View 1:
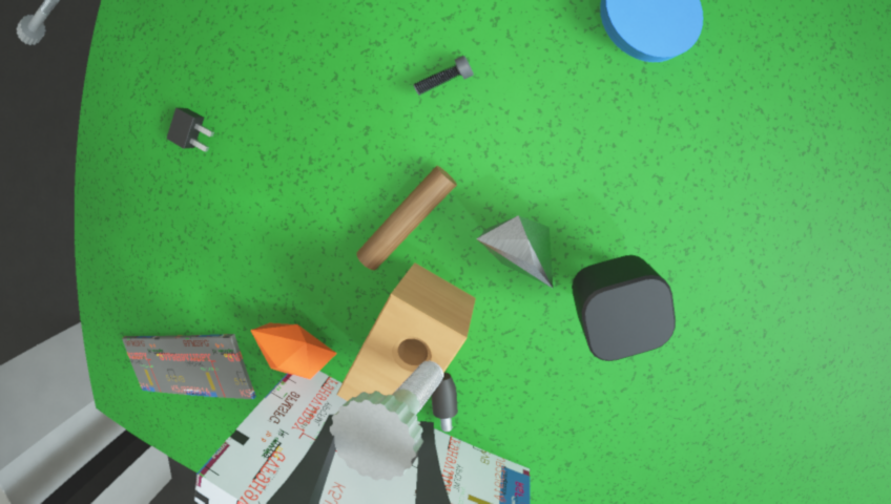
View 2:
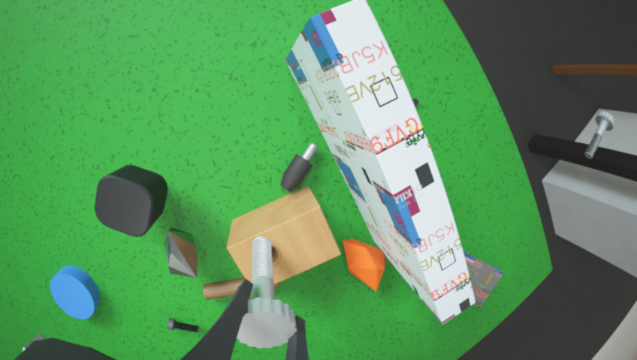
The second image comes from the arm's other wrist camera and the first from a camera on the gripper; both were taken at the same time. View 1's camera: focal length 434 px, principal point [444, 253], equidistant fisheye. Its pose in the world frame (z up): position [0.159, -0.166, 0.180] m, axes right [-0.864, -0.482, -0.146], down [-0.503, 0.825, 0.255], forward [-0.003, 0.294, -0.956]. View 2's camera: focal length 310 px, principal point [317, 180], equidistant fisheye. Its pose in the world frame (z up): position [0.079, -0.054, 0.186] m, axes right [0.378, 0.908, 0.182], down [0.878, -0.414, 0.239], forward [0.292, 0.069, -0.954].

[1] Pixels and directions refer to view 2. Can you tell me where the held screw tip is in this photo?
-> [261, 244]
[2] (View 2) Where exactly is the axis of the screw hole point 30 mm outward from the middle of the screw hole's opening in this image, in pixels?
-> [270, 288]
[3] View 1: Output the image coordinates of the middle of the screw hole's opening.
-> [411, 354]
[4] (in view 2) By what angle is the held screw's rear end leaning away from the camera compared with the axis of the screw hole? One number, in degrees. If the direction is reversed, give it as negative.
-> +12
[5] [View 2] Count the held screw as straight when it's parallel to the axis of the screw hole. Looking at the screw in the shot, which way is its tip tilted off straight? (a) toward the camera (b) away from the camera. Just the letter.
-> a
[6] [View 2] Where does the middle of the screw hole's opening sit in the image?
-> [267, 256]
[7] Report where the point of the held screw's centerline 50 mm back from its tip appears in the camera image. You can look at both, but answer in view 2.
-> [263, 322]
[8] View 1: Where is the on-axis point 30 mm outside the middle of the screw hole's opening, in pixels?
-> [391, 398]
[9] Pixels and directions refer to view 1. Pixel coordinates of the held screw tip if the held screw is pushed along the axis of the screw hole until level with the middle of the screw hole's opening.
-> [431, 369]
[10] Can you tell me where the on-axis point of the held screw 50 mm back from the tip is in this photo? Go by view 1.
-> [377, 435]
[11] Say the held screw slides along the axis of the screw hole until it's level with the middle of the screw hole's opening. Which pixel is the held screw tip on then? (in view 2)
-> [261, 241]
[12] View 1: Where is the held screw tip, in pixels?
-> [430, 373]
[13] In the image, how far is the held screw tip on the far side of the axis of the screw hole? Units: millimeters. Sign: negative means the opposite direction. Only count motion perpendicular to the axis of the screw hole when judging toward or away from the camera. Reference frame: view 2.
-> -9
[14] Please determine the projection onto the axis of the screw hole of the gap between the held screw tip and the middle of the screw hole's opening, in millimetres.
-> 3 mm
